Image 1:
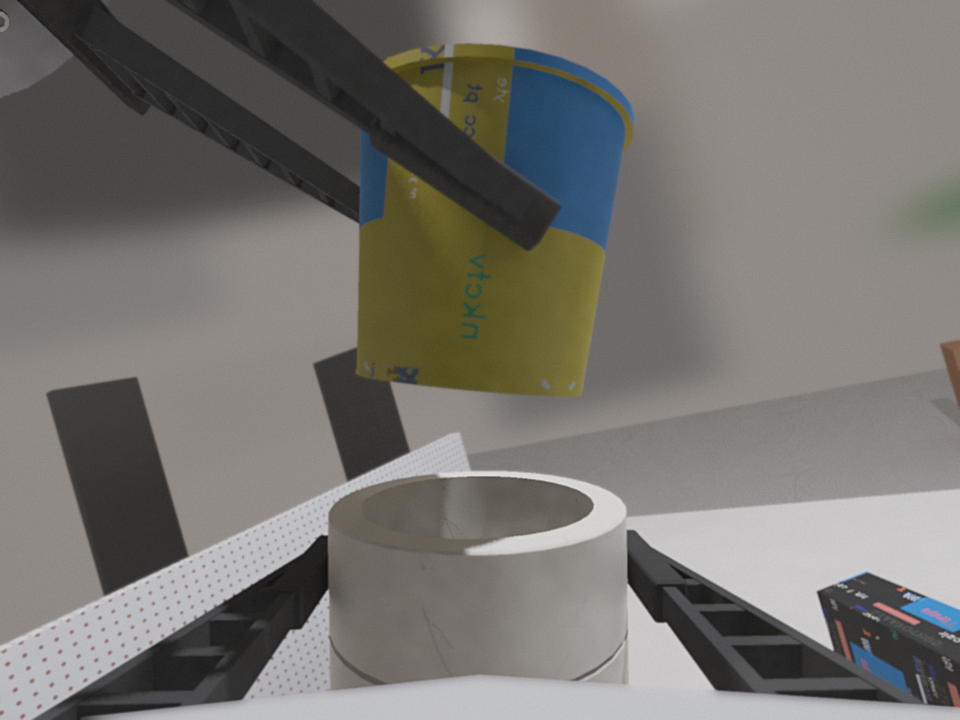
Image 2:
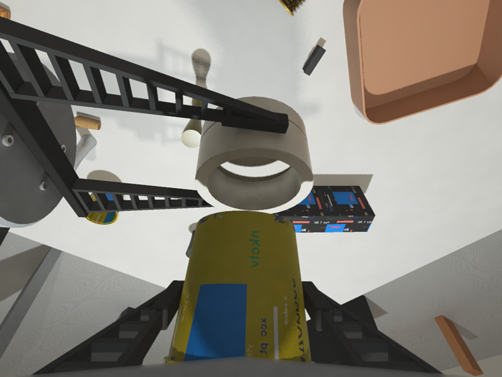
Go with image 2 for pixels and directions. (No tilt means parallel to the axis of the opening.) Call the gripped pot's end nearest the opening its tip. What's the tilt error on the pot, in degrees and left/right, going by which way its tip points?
2° right
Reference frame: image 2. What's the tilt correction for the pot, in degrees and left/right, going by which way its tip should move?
2° left
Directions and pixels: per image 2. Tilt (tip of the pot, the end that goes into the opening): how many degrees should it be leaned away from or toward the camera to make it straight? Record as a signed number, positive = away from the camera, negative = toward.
6°
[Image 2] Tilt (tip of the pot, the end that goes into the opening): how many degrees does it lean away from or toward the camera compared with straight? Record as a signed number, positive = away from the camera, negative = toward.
-6°
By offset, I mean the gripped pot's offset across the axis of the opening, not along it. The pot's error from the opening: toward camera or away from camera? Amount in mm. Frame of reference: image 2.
Toward camera, 2 mm.
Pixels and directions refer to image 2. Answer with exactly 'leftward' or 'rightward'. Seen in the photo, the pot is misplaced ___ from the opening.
leftward
